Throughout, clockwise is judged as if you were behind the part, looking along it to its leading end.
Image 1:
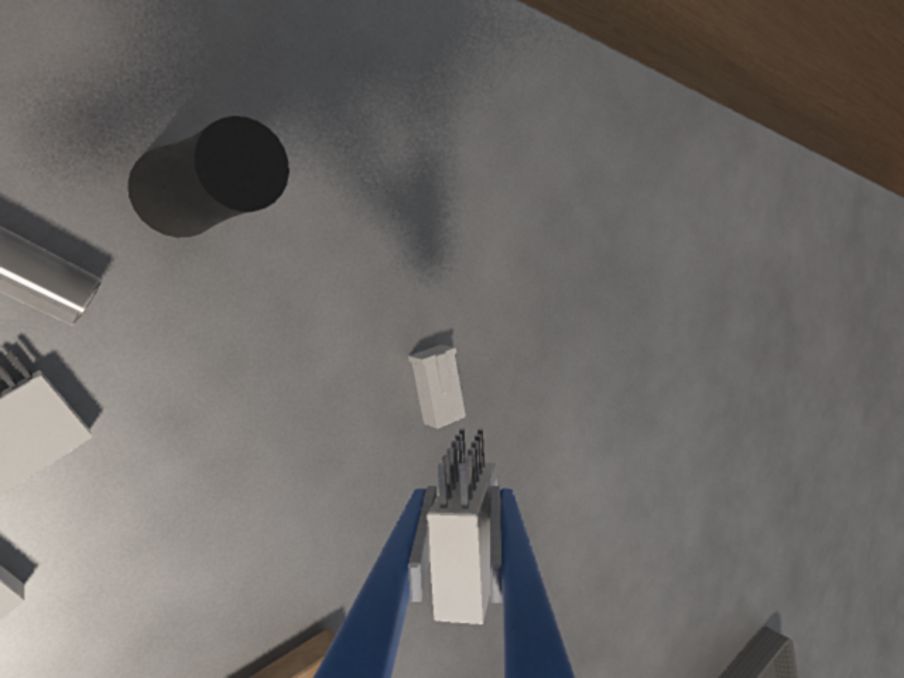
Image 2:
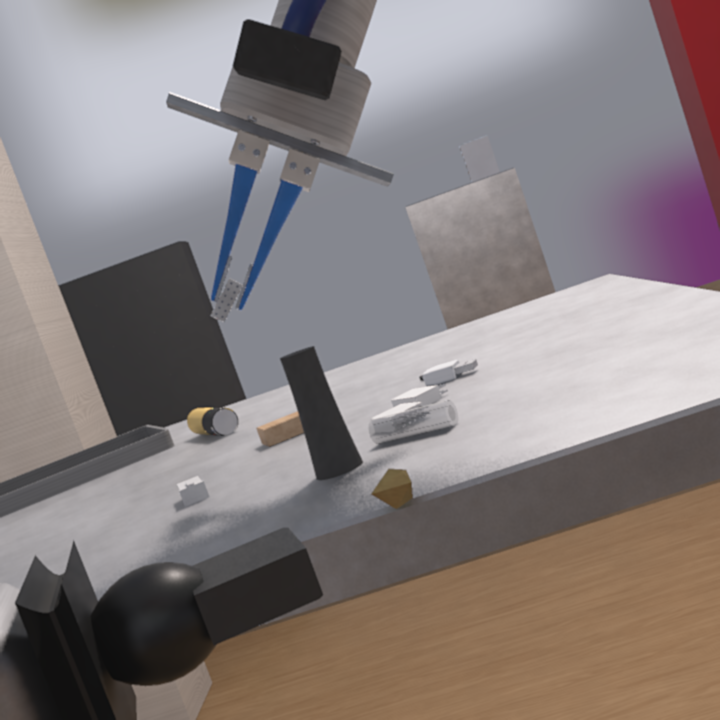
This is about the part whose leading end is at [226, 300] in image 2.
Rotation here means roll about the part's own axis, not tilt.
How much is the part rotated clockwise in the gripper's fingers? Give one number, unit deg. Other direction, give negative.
-8

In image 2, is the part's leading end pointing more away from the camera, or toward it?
toward
